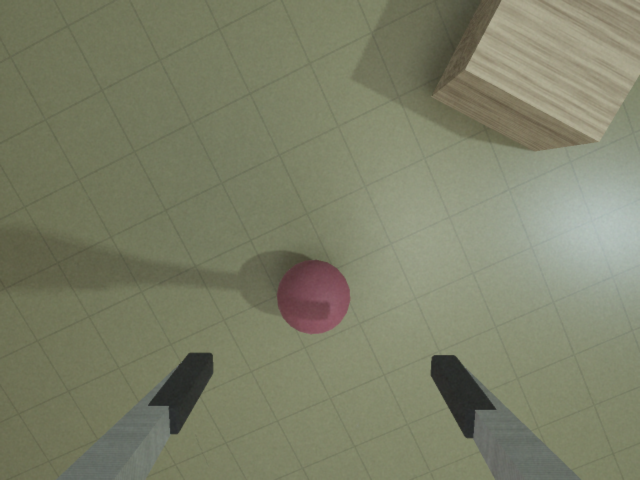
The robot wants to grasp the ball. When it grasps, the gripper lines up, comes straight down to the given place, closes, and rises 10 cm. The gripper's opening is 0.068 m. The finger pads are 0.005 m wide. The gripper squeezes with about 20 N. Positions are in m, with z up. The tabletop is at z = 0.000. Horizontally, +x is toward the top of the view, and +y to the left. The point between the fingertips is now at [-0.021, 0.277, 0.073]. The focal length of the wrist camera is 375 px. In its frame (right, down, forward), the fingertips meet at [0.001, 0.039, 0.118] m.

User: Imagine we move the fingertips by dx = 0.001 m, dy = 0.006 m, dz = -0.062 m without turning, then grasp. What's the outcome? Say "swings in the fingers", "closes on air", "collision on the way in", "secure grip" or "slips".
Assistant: secure grip

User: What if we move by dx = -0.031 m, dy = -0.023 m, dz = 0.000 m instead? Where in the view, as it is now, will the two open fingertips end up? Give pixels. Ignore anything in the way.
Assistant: [286, 452] and [495, 455]

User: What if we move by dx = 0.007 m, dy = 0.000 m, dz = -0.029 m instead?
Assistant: [234, 310] and [409, 312]
